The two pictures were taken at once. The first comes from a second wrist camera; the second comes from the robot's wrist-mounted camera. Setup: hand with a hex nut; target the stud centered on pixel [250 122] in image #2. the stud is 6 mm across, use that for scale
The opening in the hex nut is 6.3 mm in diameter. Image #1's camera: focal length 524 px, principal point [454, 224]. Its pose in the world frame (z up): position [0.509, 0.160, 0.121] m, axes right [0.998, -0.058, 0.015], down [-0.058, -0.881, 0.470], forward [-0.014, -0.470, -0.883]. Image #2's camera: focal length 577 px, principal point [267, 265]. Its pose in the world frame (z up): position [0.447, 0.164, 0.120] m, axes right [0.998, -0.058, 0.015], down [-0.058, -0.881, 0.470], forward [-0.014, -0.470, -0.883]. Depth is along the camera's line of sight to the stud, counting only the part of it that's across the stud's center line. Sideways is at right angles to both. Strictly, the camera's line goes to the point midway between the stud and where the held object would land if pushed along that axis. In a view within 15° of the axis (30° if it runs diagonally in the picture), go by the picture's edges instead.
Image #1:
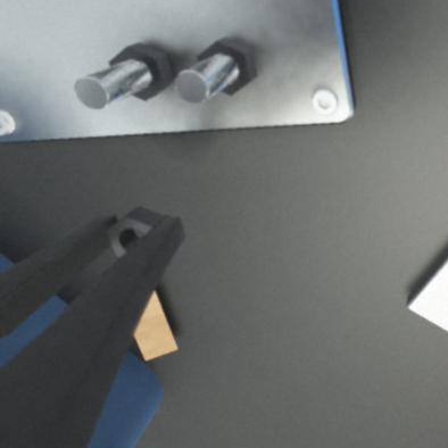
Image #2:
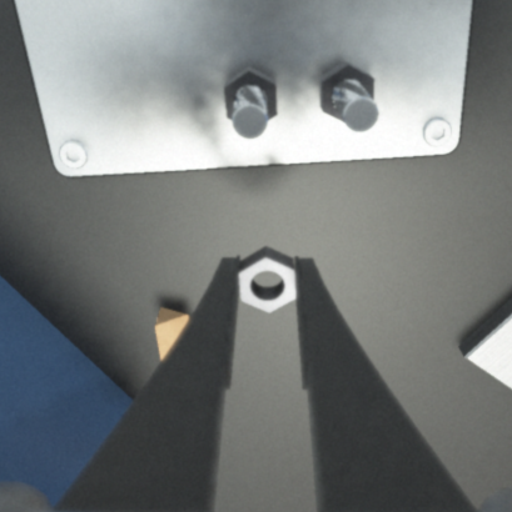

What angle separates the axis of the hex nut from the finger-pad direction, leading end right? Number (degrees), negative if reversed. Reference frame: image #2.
0
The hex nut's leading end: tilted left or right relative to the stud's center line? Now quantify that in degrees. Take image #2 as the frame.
right, 1°
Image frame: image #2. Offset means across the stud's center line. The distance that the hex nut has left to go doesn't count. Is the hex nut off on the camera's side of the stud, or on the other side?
the other side
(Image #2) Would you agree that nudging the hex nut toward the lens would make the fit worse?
No
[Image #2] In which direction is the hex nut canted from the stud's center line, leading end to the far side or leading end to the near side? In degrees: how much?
0°
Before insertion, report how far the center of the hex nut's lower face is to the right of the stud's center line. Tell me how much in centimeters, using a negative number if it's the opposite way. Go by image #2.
0.29
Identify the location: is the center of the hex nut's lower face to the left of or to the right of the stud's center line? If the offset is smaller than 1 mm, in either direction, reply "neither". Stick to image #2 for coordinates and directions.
right
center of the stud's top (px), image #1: [91, 93]
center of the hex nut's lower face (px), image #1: [149, 229]
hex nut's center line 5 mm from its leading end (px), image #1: [135, 241]
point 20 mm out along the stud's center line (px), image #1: [8, 128]
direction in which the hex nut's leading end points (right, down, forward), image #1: [0.00, -0.47, 0.88]
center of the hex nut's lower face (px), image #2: [267, 272]
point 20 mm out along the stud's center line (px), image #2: [248, 161]
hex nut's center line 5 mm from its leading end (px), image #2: [267, 285]
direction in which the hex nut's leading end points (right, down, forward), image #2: [0.00, -0.47, 0.88]
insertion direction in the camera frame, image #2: [-0.01, -0.47, 0.88]
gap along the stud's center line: 0.02 cm
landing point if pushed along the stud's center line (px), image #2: [267, 271]
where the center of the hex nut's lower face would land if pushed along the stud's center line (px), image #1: [149, 229]
